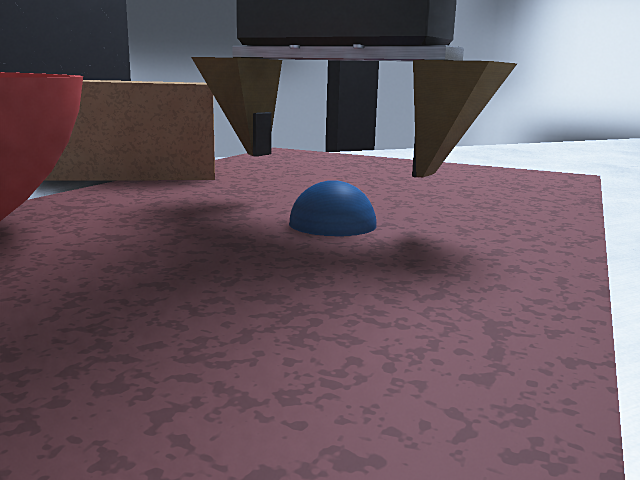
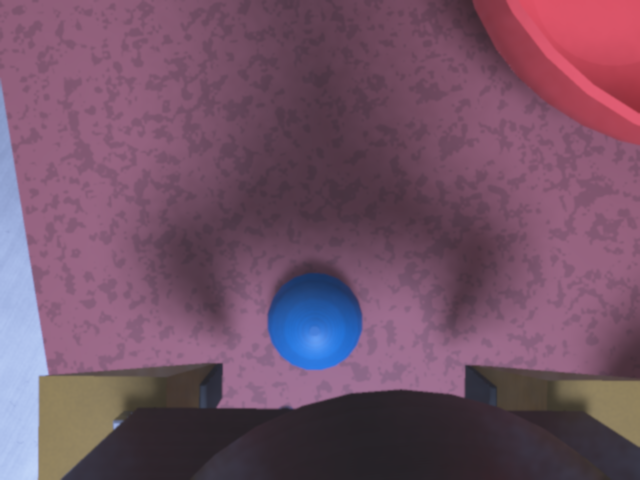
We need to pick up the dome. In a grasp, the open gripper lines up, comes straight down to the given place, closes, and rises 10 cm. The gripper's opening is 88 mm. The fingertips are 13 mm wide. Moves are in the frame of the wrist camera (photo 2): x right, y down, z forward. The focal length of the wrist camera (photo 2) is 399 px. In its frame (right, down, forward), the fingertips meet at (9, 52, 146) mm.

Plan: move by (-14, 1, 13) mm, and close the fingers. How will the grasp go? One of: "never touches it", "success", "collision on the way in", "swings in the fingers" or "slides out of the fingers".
slides out of the fingers

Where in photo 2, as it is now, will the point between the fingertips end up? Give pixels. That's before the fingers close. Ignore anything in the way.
(305, 372)

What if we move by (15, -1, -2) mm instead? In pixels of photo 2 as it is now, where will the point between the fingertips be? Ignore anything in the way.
(384, 379)
